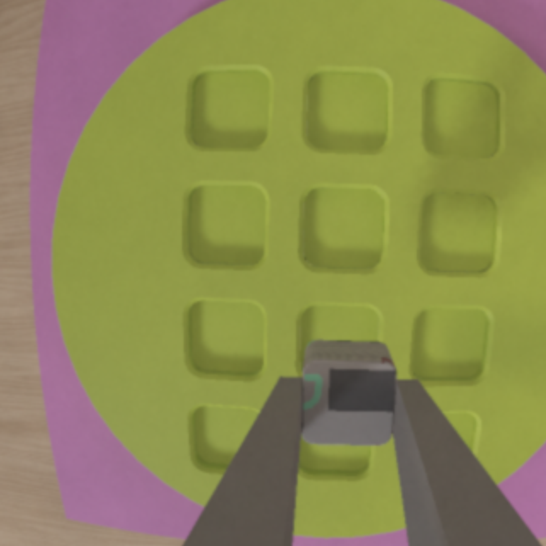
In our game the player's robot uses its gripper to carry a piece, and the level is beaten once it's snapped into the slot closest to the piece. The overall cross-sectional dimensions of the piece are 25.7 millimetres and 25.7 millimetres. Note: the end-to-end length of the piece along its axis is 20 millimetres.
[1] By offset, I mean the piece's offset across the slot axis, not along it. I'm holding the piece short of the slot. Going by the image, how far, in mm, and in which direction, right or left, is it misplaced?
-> 1.1 mm, right
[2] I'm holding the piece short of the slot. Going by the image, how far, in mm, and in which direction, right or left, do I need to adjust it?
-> 1.1 mm, left
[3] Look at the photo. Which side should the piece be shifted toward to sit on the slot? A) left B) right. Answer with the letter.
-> A
